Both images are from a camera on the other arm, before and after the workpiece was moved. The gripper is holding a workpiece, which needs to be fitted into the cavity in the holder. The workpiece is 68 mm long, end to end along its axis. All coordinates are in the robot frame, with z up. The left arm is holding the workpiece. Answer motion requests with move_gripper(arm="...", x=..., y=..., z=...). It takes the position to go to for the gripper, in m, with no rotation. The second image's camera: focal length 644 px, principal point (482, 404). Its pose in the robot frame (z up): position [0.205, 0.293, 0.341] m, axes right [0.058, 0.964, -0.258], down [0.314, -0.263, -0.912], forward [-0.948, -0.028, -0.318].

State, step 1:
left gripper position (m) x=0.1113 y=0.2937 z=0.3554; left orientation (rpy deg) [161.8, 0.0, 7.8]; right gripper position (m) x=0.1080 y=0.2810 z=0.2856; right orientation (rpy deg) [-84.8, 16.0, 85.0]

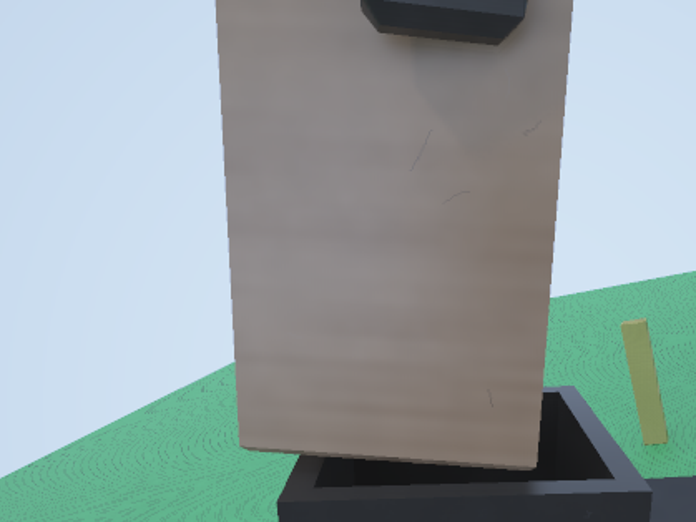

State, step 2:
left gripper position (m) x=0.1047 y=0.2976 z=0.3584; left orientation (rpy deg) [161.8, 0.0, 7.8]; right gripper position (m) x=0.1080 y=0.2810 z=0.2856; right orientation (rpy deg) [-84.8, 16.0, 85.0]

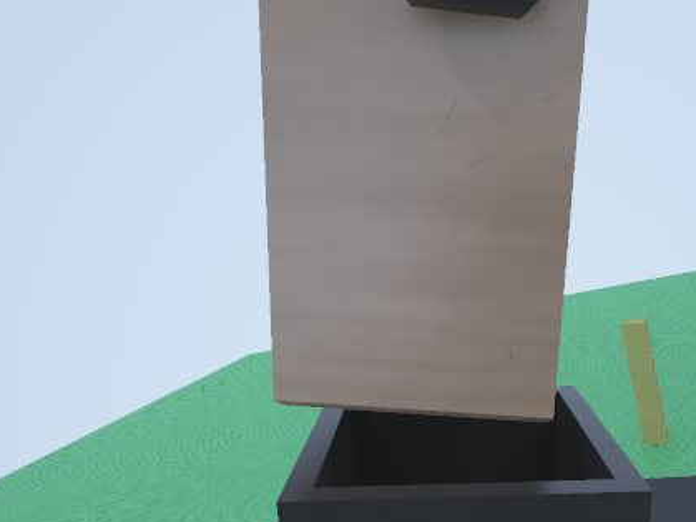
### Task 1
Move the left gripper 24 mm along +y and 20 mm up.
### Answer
move_gripper(arm="left", x=0.1047, y=0.3216, z=0.3784)
